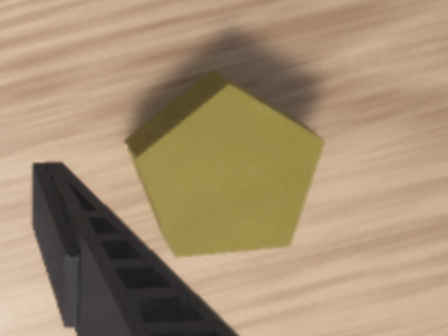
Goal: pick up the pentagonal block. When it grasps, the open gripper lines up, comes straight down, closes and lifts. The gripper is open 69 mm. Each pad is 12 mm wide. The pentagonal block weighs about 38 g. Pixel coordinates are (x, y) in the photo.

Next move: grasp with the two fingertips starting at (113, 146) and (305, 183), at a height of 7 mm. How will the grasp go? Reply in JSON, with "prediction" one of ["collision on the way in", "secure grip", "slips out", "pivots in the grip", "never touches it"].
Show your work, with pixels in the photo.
Way in: clear.
The fingers overlap it by 9 mm from their tips.
Width at the pads: 59 mm
Once gripped, the pads press on it head-on.
Weight: about 38 g
Center of mass: (222, 168), 3 mm horizontally from the middle of where it's gripped
The pads can hold that.
Answer: {"prediction": "secure grip"}
